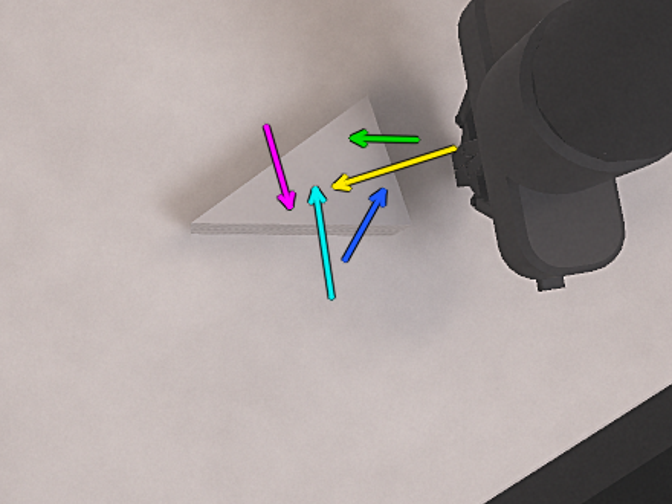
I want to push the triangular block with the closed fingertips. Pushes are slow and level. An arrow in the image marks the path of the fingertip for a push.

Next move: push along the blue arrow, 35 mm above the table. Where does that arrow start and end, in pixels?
From (345, 259) to (383, 191)

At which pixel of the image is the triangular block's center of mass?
(317, 188)

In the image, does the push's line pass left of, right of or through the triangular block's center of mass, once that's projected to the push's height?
Right of it

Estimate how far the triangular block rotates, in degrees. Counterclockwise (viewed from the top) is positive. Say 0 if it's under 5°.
32
